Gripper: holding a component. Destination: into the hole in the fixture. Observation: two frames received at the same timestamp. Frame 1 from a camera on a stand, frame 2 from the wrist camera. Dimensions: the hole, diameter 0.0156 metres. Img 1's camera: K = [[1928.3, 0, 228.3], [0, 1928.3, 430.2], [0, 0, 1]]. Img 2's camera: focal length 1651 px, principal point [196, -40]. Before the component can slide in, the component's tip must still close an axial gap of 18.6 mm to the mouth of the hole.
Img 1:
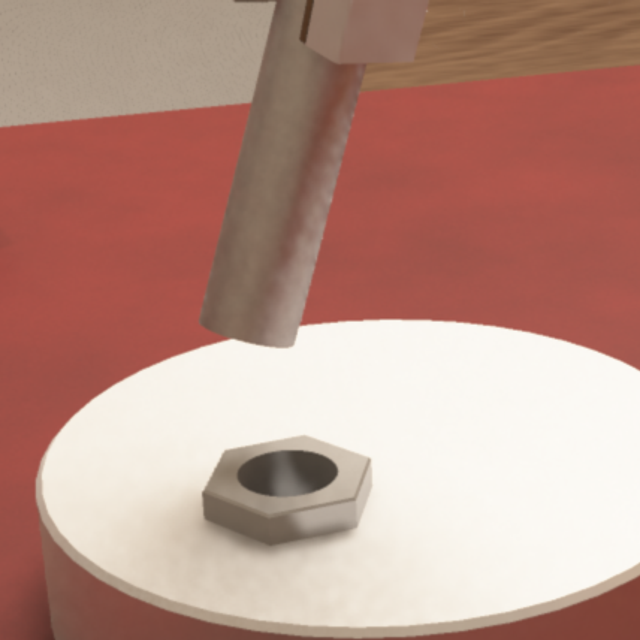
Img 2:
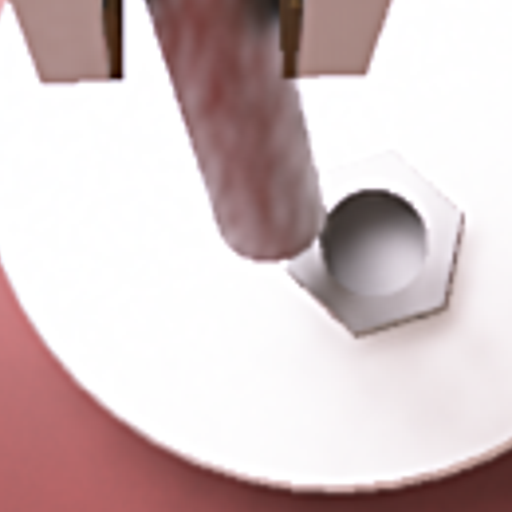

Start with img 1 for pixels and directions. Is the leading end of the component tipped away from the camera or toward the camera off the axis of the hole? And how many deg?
toward, 12 degrees
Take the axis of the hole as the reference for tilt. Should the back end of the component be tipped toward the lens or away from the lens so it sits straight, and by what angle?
Toward the lens, 12°
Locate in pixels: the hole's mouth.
[287, 472]
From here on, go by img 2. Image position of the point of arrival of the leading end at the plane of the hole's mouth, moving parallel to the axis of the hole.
[284, 231]
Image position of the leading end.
[269, 213]
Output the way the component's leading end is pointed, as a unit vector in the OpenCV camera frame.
[0.16, 0.61, 0.78]
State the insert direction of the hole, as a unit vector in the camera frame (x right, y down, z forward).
[0.16, 0.29, 0.95]
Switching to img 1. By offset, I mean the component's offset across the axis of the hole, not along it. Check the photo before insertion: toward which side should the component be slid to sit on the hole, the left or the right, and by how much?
The right, 5.0 mm
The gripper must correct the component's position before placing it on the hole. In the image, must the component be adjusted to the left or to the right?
To the right
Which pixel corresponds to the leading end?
[246, 332]
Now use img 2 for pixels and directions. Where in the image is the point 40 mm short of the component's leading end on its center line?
[225, 45]
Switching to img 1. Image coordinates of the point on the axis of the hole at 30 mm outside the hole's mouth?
[277, 291]
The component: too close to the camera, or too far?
Too far
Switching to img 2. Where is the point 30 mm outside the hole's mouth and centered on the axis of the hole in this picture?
[360, 211]
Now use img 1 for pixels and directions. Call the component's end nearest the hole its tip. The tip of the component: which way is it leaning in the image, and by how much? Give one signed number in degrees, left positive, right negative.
17°
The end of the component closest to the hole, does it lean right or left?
It leans left.
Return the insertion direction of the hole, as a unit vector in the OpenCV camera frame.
[0.06, 0.90, 0.44]
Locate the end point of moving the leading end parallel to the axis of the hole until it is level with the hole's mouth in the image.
[253, 440]
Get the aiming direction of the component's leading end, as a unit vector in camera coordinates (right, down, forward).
[-0.24, 0.94, 0.25]
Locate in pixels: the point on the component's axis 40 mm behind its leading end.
[310, 78]
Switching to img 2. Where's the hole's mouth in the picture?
[373, 241]
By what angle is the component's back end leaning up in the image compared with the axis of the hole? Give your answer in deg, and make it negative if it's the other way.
+21
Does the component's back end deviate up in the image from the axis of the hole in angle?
yes
